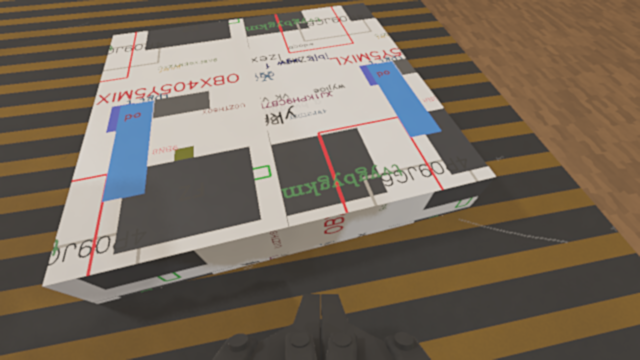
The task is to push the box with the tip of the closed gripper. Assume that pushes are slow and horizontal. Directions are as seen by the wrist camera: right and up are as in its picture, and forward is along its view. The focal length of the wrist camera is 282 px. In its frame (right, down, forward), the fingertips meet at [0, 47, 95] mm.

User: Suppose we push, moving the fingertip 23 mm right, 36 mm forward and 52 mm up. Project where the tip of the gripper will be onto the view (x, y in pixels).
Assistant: [370, 169]

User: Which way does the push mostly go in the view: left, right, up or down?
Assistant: up

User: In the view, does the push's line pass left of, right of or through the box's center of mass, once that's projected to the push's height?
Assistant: Right of it

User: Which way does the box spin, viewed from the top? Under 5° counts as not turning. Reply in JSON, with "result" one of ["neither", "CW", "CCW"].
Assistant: {"result": "CCW"}

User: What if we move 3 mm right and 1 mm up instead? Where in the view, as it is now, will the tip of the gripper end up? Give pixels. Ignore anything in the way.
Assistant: [328, 314]

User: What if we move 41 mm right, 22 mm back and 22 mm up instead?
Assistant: [481, 276]
